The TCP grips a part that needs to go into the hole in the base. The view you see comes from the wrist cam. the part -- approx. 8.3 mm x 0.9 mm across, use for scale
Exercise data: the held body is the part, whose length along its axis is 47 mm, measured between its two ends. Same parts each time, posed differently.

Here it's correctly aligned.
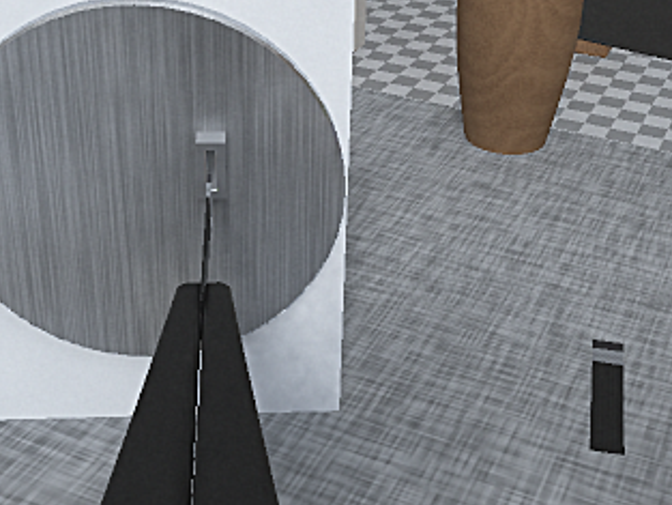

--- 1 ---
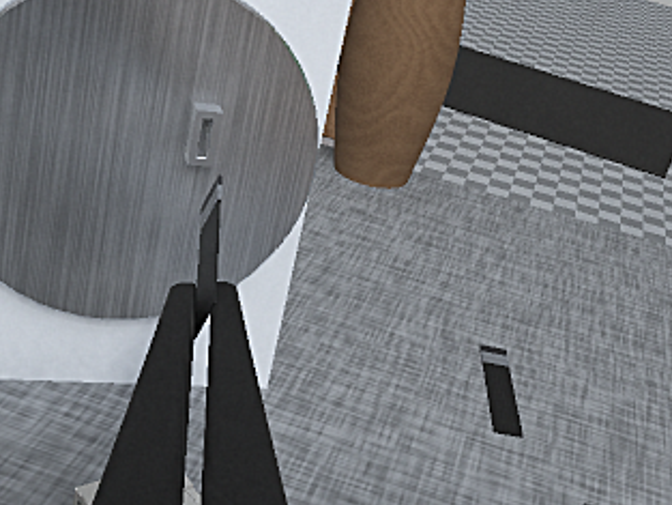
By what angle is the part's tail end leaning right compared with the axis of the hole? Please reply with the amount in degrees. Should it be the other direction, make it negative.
-10
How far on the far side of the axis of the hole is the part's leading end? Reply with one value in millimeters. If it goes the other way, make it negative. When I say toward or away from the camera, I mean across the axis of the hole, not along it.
-1
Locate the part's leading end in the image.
[211, 191]
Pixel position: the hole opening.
[205, 138]

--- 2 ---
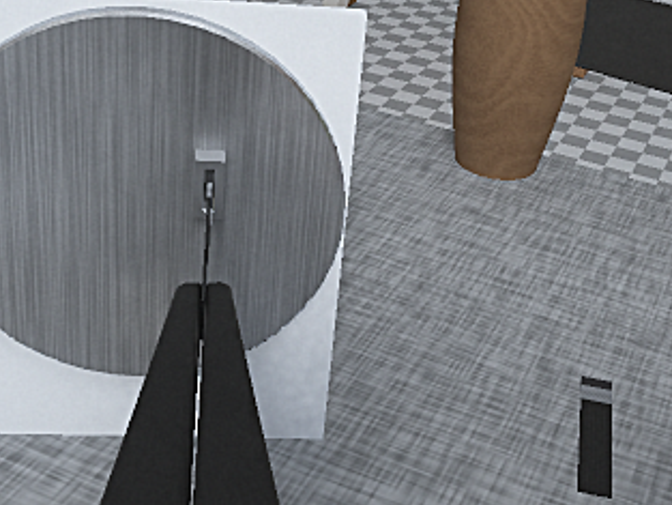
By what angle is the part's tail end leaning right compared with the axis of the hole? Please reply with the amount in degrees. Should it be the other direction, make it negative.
0
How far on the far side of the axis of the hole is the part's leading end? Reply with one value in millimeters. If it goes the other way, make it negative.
0
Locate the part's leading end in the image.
[210, 191]
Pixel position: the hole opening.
[208, 190]

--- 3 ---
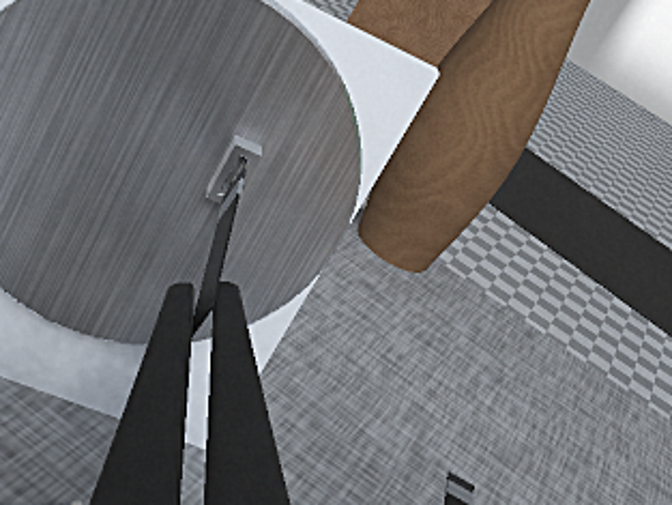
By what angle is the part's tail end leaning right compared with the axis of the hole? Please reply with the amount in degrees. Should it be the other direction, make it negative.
-8
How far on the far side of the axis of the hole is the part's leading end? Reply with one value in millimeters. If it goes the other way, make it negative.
0
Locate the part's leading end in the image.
[235, 183]
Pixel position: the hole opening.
[234, 177]

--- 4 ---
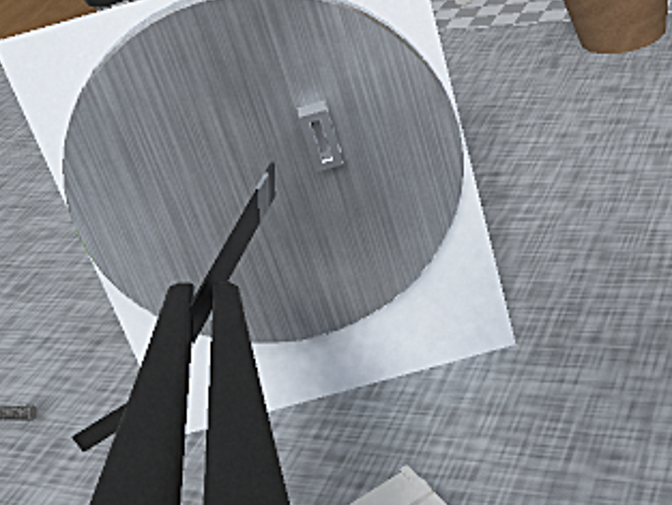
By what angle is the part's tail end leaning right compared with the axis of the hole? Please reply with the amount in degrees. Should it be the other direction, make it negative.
-19
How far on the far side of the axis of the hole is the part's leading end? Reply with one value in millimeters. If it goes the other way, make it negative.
2
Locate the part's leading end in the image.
[273, 179]
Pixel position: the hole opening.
[321, 141]

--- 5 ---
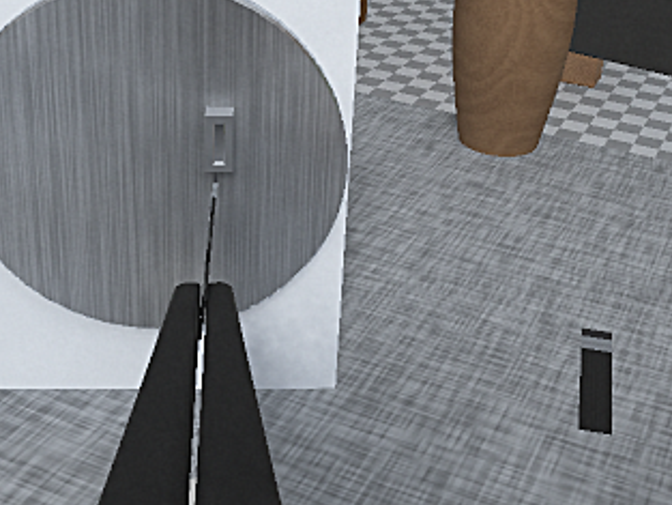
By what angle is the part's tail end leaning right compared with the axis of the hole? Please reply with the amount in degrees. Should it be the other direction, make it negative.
-1
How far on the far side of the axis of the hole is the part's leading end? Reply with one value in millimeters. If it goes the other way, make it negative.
2
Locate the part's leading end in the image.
[213, 191]
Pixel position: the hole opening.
[219, 144]

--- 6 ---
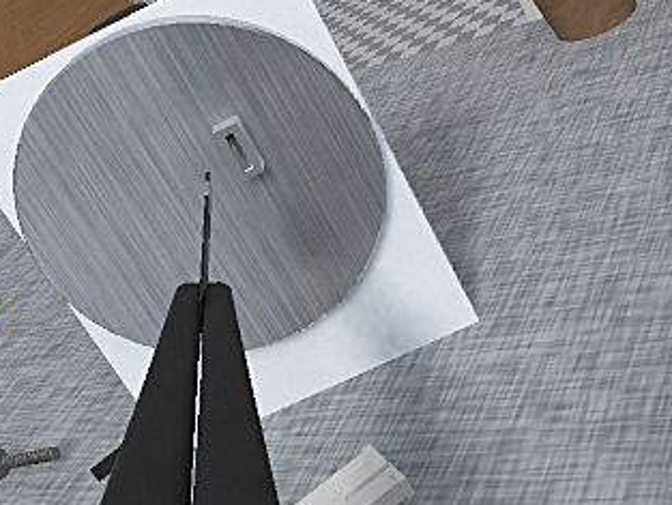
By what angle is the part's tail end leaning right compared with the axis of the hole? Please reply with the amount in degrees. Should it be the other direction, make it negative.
3
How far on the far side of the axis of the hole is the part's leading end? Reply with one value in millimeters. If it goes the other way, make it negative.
-3
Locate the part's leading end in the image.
[208, 190]
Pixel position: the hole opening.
[238, 152]

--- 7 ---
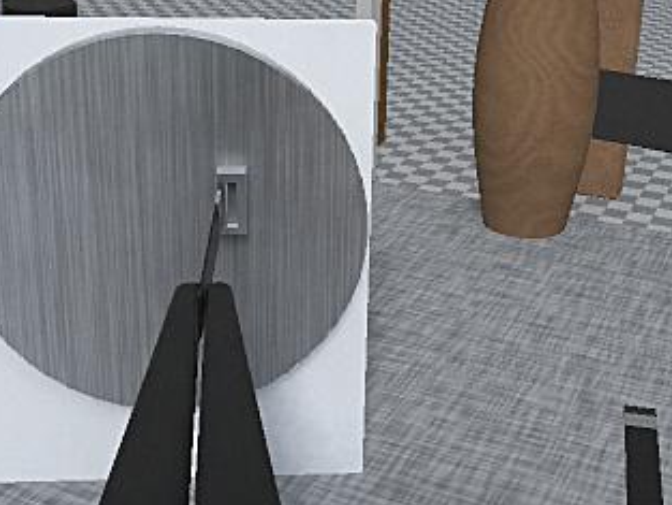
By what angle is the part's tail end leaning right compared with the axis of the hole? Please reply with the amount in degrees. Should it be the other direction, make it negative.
-2
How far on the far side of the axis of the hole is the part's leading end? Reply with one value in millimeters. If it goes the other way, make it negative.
-2
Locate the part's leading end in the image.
[221, 199]
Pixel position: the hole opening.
[231, 204]
